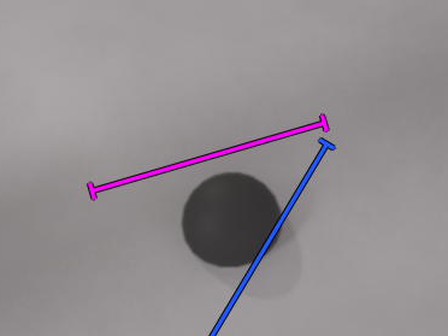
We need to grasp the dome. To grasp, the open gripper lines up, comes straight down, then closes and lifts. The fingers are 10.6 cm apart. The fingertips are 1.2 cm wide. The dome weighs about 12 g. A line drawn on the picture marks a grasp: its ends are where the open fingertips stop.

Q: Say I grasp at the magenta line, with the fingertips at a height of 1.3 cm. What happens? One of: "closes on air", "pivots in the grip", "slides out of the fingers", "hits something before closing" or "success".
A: closes on air
